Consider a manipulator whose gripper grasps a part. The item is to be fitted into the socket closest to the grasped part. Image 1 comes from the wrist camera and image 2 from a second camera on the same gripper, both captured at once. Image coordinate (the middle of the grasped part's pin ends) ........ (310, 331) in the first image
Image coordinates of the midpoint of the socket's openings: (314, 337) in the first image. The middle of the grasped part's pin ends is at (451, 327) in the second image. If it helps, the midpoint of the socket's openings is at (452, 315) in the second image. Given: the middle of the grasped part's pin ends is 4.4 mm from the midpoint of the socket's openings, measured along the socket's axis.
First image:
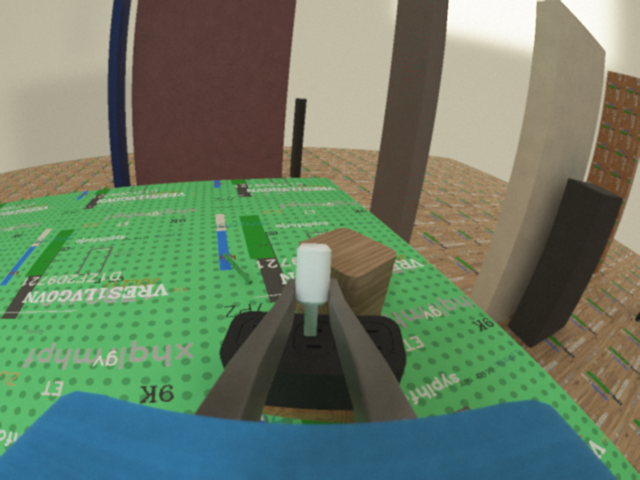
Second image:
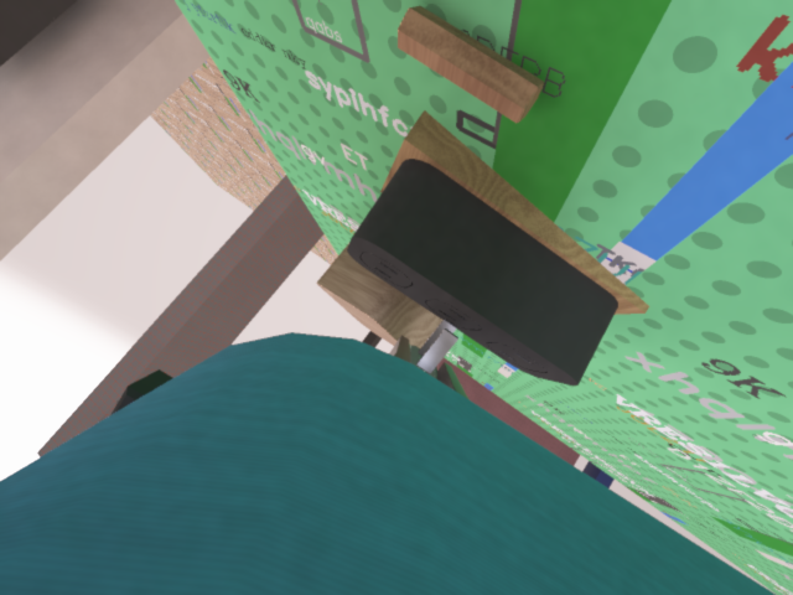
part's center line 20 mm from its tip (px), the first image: (311, 295)
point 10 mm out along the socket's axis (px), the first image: (314, 324)
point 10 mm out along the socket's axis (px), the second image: (439, 336)
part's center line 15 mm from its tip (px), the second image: (428, 356)
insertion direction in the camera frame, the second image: [0.52, -0.83, 0.17]
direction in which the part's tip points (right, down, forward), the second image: [0.58, -0.78, -0.23]
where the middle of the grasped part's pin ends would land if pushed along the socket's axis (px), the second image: (457, 318)
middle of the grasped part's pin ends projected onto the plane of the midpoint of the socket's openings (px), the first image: (310, 337)
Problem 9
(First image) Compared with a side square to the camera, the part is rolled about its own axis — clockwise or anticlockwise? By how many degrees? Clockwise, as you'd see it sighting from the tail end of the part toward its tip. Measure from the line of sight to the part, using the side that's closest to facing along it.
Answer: 0°
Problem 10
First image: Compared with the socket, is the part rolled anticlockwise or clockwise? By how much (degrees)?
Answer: 3° anticlockwise
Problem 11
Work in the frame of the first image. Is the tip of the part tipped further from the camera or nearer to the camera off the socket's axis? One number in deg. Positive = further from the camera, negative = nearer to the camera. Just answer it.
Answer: -24
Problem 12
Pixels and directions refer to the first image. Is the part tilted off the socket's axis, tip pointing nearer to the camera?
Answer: yes
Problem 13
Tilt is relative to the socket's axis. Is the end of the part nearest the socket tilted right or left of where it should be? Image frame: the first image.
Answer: left
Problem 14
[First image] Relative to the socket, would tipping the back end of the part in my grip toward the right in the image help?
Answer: No
